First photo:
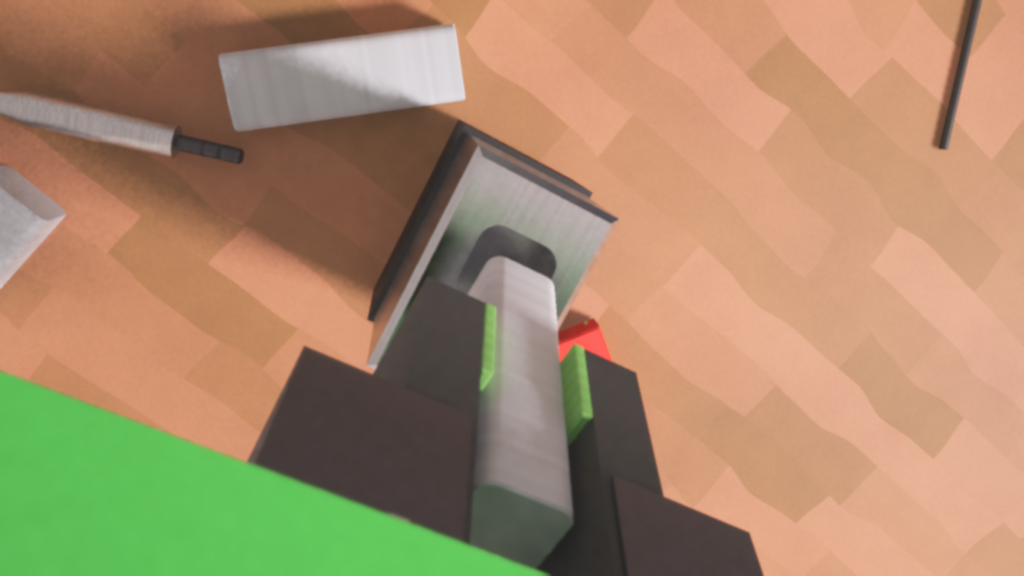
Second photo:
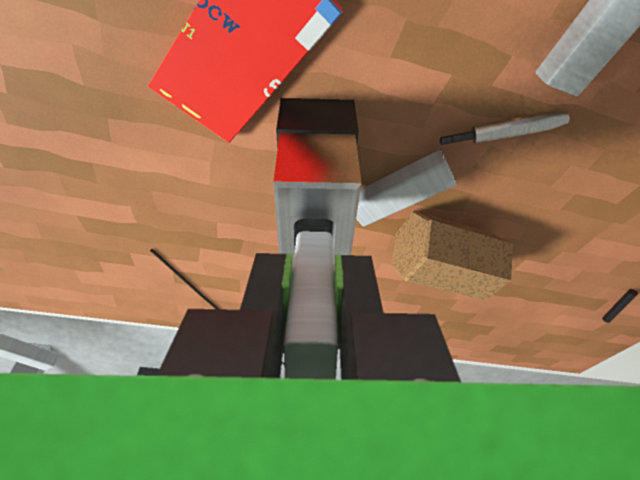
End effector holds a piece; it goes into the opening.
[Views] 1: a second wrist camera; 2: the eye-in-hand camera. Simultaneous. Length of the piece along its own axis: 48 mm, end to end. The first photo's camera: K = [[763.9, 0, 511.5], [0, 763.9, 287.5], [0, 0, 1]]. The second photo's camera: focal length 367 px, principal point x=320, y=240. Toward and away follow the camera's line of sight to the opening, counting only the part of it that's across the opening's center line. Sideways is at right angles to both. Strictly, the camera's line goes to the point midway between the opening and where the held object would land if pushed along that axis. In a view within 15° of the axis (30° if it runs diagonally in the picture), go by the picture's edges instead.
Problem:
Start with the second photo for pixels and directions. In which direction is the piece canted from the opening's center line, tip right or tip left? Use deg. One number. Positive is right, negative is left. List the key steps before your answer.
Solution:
Tip at x=314, y=251
30 mm back along its center line: x=312, y=312
If it were straight, that would be at x=313, y=332
The difference has a component of 1.6 px left
At about 3.64 px/mm, that's 1.6 / 3.64 = 0.4 mm
Its tail end leans asin(0.4 / 30) = 1° that way, so its tip points right
Final answer: 1

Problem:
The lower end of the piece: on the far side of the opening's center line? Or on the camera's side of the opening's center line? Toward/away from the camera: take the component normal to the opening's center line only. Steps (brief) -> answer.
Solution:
The second photo: tip at x=314, y=251, opening at x=314, y=237
The first photo: tip at x=502, y=304, opening at x=501, y=284
Let g be the gap along the axis, d the offset away from the second photo's camera, and s the offset to the right in the second photo
s ≈ 0.0 mm
In the second photo it looks 4.8 mm out along the axis: 0.73 g + 0.68 d = 4.8
In the first photo it looks 3.1 mm out along the axis: 0.28 g - 0.64 d - 0.72 s = 3.1
Solving: g = 7.9 mm, d = -1.4 mm
Final answer: camera's side

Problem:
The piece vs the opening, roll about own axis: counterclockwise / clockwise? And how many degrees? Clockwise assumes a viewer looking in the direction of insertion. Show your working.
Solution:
Across its tip, its midline runs from x=296, y=251 to x=331, y=252
Matched to the opening, that would run from x=296, y=251 to x=331, y=252
So it's rolled about 0°
Final answer: 0°

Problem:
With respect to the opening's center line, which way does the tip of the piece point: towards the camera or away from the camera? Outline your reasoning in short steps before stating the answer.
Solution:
If it were straight, the piece would be seen about 49° from end-on
It's seen about 32° from end-on
Its tail end leans 49 - 32 = 17° towards the camera, so its tip points away from the camera
Final answer: away

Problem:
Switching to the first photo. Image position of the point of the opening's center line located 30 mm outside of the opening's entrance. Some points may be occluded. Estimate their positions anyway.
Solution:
x=525, y=342

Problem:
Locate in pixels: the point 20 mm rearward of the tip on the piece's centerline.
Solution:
x=500, y=380

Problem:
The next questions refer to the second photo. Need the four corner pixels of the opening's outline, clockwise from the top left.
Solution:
x=293, y=218, x=336, y=219, x=333, y=254, x=294, y=254

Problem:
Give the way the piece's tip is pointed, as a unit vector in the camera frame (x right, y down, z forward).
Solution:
[0.01, -0.51, 0.86]

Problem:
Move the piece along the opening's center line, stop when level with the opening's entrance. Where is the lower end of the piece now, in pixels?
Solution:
x=314, y=234

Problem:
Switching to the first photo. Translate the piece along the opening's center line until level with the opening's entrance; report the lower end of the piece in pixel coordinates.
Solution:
x=497, y=291

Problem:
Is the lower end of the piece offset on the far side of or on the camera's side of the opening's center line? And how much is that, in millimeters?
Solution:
0.9 mm to the far side

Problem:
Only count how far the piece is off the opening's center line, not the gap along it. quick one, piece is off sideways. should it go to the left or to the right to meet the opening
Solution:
to the right

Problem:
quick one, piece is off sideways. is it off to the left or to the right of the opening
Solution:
to the left
